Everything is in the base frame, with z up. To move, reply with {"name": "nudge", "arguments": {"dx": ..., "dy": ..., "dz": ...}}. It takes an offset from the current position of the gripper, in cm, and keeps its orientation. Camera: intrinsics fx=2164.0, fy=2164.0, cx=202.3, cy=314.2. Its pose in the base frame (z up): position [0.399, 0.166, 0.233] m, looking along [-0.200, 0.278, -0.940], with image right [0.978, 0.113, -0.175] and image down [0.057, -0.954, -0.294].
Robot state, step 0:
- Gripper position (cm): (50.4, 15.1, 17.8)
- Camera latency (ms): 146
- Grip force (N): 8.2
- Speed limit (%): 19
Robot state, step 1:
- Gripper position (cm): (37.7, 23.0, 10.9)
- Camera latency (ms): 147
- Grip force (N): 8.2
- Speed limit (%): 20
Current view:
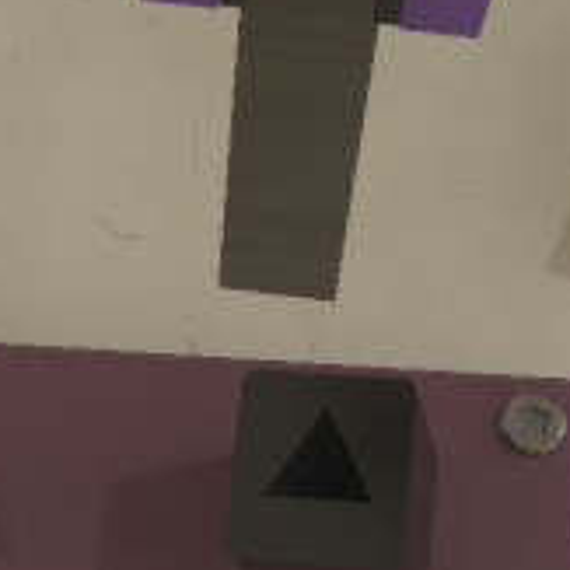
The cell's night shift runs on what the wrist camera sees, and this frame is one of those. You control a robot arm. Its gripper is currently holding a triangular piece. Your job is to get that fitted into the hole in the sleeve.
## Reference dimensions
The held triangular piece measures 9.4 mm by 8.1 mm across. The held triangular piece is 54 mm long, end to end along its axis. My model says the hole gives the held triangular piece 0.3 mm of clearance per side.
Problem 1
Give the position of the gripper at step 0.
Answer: (50.4, 15.1, 17.8)
